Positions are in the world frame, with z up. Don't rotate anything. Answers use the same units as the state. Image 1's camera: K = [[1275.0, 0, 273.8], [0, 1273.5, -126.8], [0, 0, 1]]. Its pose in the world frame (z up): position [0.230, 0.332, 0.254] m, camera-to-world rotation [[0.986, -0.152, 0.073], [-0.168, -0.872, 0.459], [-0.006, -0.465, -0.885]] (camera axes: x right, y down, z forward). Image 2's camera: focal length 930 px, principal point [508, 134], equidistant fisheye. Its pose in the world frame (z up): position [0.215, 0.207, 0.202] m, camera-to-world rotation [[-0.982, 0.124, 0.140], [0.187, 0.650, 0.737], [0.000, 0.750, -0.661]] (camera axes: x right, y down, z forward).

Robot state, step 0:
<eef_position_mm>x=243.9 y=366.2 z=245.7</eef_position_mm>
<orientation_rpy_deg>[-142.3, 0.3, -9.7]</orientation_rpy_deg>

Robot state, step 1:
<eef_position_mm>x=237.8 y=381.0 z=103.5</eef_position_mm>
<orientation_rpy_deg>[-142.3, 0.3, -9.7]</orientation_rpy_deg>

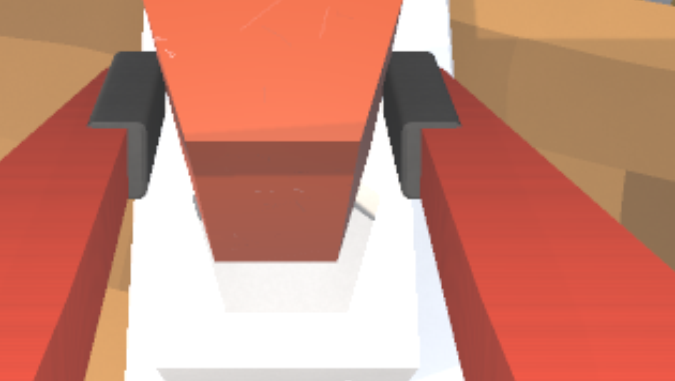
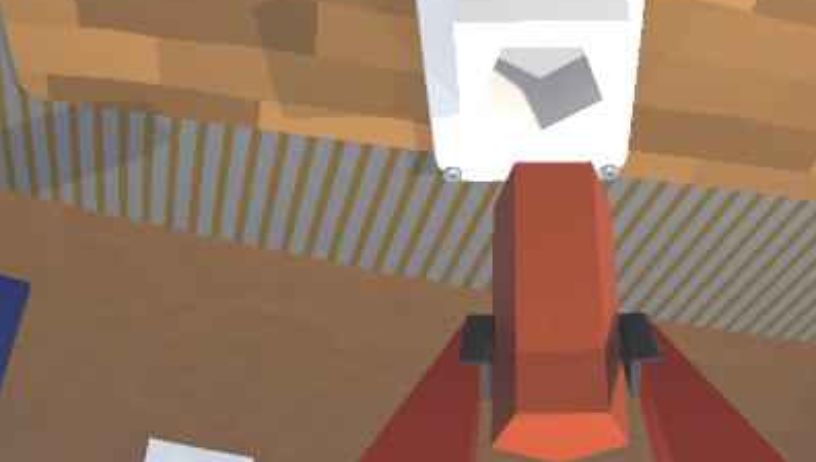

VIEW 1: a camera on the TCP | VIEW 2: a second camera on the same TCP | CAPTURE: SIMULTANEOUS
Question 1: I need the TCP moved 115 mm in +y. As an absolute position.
x=237.8 y=496.0 z=103.5
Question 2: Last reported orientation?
[-142.3, 0.3, -9.7]
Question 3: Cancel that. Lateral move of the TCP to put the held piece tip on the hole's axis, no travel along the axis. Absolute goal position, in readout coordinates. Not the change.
x=239.5 y=381.4 z=103.5
